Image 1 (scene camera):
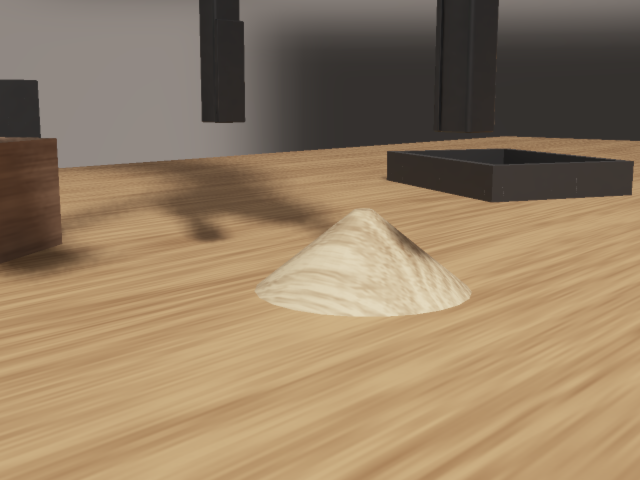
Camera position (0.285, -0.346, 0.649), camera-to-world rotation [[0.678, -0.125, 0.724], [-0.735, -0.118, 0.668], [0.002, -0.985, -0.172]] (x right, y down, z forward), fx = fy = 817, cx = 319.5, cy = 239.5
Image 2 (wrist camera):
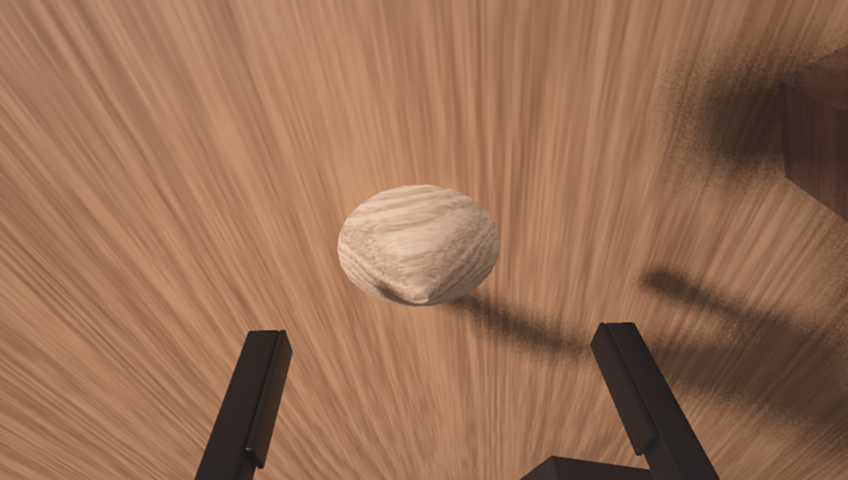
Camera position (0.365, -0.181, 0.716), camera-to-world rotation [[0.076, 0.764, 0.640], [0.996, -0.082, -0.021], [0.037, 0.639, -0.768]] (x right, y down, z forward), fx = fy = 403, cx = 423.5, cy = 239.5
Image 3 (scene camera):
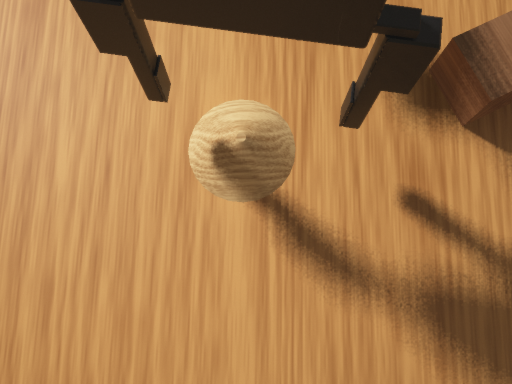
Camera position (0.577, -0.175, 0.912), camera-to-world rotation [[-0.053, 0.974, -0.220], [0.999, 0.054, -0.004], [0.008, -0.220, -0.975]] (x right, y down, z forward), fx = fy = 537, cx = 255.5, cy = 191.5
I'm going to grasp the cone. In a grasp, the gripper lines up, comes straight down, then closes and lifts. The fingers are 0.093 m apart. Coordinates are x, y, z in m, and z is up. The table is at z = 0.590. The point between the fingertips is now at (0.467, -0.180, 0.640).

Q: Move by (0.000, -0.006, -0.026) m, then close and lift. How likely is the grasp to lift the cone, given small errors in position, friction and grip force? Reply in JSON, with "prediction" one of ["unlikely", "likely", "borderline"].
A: {"prediction": "unlikely"}

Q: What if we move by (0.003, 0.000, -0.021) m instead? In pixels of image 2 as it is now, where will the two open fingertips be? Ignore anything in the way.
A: (305, 296) and (570, 291)

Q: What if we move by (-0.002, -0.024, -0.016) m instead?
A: (226, 301) and (507, 296)

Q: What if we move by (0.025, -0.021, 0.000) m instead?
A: (249, 389) and (519, 381)
